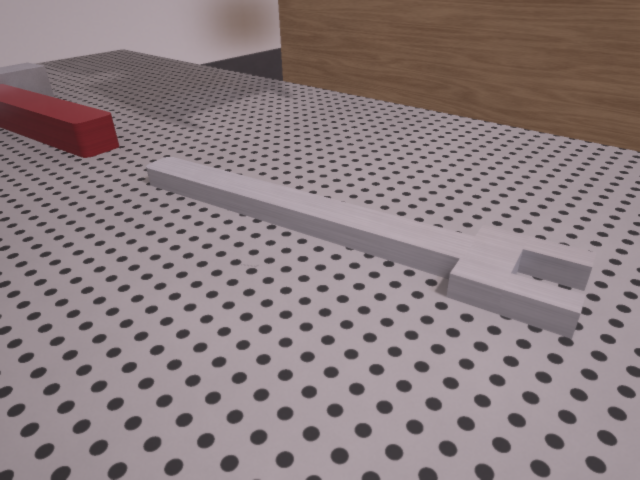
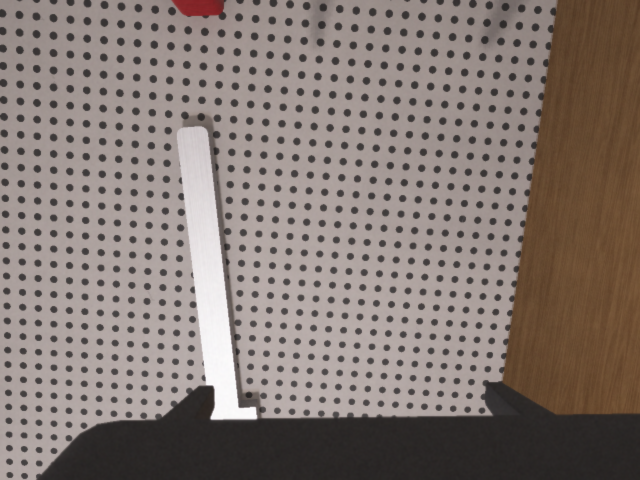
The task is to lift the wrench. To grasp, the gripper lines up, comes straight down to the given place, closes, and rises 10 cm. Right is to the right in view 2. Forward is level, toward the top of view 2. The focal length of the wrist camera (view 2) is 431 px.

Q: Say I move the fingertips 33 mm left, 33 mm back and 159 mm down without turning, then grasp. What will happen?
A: A finger hits the wrench on the way in.

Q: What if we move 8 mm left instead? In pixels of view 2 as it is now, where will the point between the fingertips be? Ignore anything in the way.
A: (322, 394)

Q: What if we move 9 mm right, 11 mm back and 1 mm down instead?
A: (383, 428)

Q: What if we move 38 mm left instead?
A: (207, 395)

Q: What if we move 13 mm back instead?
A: (350, 439)

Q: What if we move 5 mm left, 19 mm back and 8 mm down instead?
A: (329, 443)

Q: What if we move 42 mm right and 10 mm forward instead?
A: (509, 358)

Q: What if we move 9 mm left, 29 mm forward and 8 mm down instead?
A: (315, 279)
